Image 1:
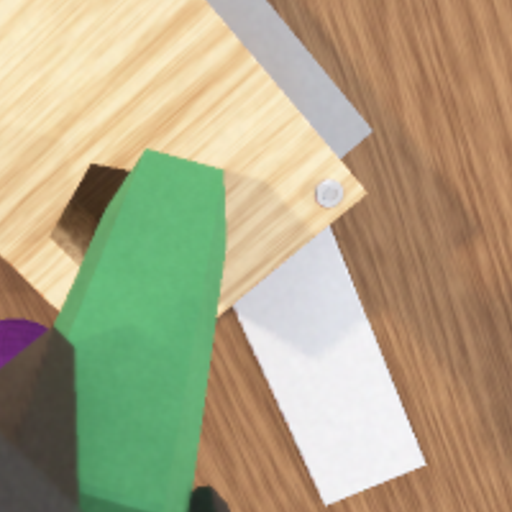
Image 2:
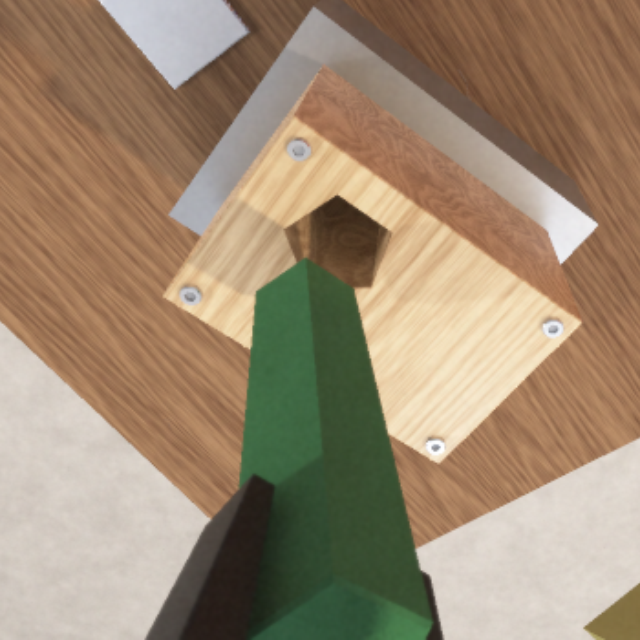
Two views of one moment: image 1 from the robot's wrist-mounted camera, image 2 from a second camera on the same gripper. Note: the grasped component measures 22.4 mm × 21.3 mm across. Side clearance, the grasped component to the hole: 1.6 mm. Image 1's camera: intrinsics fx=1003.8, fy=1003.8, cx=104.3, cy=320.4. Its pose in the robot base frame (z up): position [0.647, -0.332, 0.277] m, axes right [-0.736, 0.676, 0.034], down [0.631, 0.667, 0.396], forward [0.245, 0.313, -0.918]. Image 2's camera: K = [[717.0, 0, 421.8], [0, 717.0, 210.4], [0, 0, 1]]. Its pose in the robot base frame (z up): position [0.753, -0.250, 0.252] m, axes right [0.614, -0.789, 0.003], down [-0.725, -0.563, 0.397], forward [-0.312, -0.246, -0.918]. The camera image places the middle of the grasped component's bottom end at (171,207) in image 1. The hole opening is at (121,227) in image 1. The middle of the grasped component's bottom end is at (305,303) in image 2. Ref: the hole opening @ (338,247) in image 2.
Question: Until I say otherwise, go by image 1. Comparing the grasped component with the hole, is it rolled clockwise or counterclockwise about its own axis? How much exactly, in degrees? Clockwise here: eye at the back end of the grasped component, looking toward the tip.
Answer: Clockwise, 2°
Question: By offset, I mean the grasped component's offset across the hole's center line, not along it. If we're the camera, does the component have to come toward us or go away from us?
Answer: away from us
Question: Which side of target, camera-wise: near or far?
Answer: Near.
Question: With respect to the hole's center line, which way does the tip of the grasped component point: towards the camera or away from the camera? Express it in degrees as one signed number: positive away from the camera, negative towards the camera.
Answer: -1
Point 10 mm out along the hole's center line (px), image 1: (124,245)
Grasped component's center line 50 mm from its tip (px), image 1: (132,342)
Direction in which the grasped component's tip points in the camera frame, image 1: [0.16, -0.45, 0.88]
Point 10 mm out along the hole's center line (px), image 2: (333,266)
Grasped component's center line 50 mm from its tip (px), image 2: (314,428)
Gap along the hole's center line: 12.0 mm
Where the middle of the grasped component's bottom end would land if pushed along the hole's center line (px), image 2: (312,278)
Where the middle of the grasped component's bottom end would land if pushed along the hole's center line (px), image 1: (165,189)
